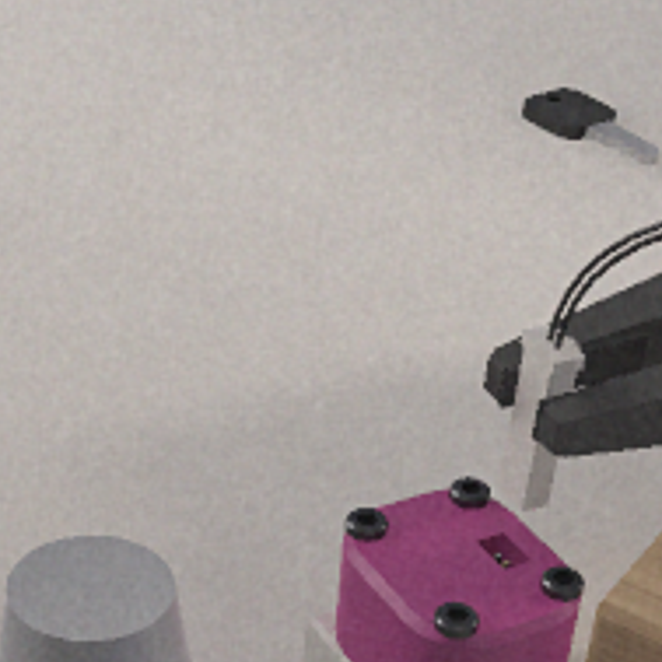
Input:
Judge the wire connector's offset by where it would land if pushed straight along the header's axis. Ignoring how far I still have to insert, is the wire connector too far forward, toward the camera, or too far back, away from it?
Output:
It's too far forward.
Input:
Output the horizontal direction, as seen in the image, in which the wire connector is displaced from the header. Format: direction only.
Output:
right
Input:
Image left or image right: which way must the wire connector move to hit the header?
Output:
Image left
